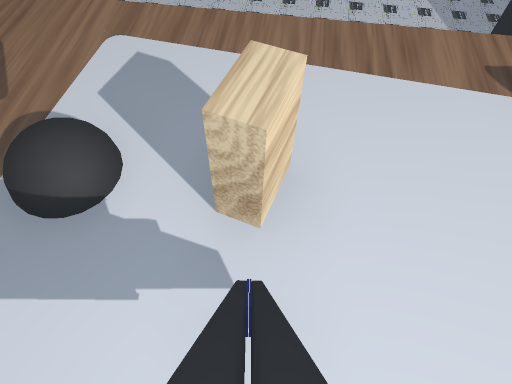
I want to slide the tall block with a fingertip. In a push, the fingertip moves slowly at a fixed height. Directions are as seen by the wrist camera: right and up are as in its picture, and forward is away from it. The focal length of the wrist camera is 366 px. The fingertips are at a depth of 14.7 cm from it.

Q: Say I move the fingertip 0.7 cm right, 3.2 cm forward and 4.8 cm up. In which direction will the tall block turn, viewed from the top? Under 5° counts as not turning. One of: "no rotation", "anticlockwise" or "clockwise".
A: anticlockwise

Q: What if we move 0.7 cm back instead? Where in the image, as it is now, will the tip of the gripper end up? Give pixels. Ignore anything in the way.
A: [248, 298]

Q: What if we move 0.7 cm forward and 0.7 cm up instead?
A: [249, 272]

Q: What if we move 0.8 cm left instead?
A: [229, 292]

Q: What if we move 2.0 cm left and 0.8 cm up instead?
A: [198, 272]
